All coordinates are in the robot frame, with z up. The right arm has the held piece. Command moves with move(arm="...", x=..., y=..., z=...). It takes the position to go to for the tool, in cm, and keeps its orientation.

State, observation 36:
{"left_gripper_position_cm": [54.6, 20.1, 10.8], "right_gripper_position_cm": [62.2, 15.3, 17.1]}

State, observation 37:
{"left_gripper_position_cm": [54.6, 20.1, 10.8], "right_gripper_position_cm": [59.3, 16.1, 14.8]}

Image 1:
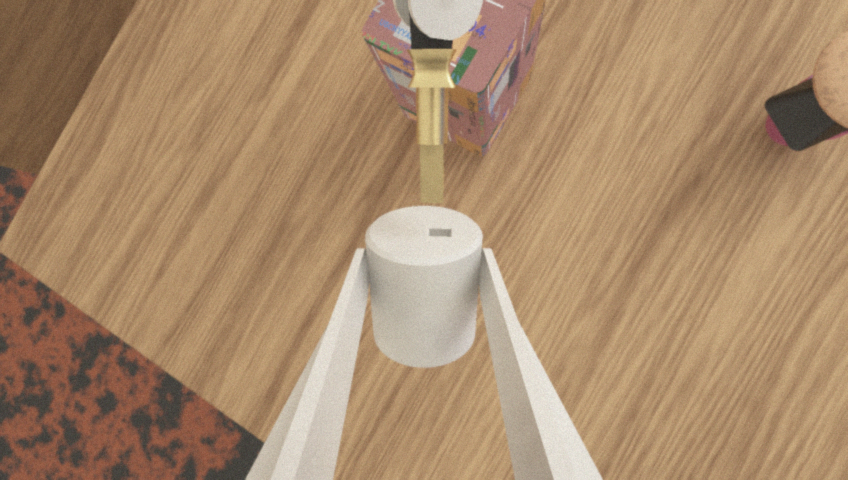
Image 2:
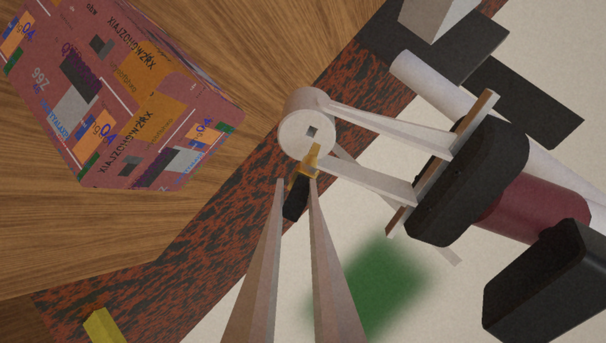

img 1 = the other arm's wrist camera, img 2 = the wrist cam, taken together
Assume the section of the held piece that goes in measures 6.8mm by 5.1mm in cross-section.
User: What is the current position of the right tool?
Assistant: [59.3, 16.1, 14.8]
